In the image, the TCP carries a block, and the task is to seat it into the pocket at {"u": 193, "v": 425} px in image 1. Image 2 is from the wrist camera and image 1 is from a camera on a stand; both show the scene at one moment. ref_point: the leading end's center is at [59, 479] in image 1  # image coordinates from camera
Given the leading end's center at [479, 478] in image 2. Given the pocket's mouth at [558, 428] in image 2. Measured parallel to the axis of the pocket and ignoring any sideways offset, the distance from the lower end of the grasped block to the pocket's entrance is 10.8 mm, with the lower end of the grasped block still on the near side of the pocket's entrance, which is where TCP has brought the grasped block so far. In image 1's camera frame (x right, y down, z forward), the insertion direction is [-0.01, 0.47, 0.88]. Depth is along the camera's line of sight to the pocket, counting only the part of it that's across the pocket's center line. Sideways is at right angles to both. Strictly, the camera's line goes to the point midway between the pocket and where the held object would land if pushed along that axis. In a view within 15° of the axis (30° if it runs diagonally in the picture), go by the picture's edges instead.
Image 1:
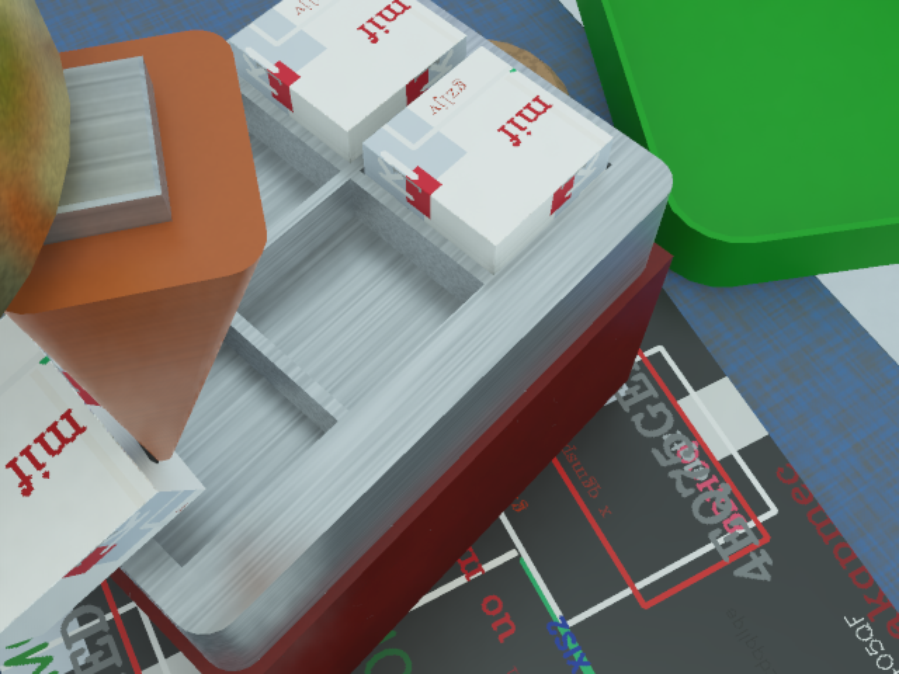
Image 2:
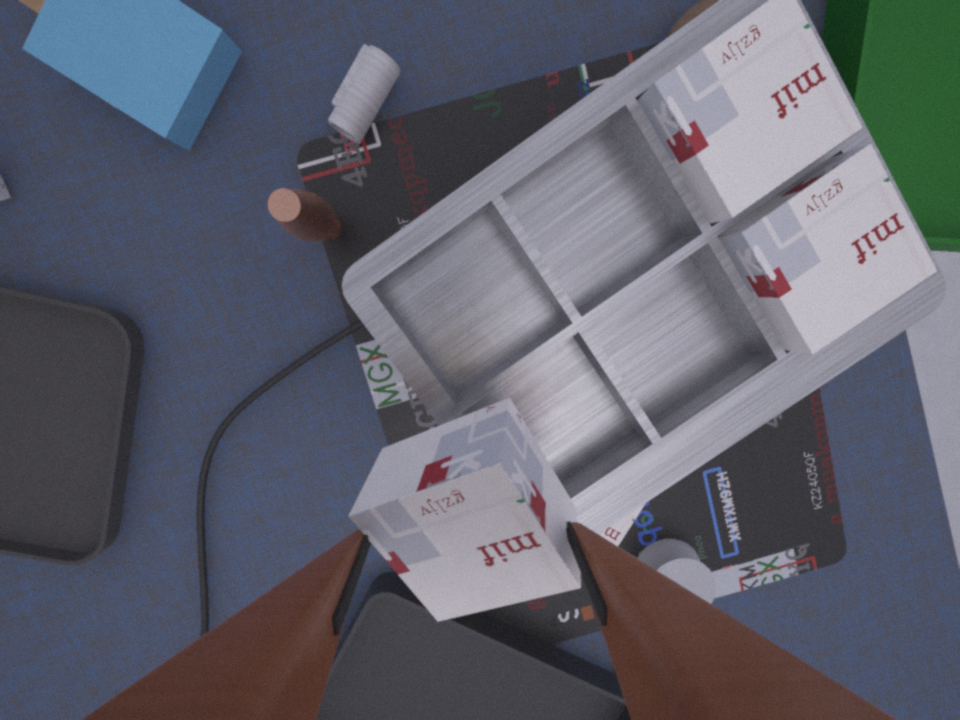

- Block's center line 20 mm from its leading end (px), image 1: [9, 480]
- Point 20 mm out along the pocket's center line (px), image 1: [173, 384]
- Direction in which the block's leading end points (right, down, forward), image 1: [0.09, 0.12, 0.99]
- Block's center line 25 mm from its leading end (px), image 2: [465, 548]
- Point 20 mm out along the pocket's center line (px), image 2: [574, 450]
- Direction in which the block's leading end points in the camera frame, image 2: [0.13, -0.46, 0.88]
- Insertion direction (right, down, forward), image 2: [-0.04, -0.14, 0.99]
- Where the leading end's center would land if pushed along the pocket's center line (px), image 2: [478, 464]
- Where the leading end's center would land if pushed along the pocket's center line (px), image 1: [75, 498]
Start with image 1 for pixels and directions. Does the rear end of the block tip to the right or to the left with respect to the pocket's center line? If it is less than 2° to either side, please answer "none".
Left
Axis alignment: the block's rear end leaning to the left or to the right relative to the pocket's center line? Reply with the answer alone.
Left
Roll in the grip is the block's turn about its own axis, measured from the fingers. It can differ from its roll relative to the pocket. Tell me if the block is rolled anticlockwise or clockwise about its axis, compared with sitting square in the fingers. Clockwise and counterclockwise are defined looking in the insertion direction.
Anticlockwise
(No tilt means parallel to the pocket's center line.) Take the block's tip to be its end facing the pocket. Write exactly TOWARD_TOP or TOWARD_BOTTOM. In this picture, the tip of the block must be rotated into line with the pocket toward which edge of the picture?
TOWARD_BOTTOM
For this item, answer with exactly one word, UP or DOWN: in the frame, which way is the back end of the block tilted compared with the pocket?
DOWN
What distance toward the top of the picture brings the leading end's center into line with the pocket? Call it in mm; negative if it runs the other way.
16.3
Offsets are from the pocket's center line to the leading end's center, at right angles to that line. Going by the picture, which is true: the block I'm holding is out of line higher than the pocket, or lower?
lower
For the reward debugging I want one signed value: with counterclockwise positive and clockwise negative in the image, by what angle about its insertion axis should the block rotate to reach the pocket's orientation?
6.4°
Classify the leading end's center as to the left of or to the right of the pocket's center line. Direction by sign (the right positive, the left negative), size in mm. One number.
-22.0
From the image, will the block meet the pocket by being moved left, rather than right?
No
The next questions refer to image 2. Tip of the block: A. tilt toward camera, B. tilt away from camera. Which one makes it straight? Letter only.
B
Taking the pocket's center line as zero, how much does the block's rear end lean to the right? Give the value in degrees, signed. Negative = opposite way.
-16.3
